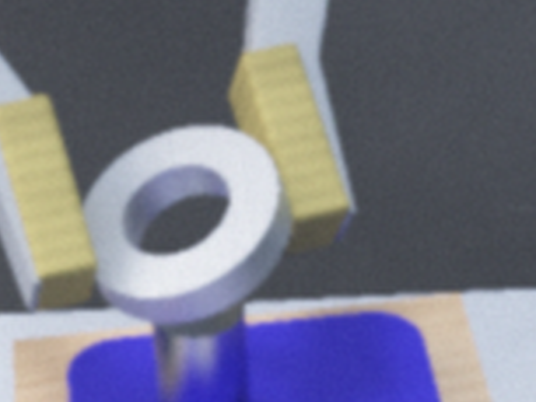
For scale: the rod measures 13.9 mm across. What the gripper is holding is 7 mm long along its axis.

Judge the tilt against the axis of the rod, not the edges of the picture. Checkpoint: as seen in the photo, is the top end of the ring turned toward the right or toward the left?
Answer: left

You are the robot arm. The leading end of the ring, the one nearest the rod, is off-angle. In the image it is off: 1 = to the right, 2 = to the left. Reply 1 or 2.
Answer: 1

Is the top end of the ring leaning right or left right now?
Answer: Left

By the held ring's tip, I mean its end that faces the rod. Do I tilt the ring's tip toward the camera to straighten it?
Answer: Yes.
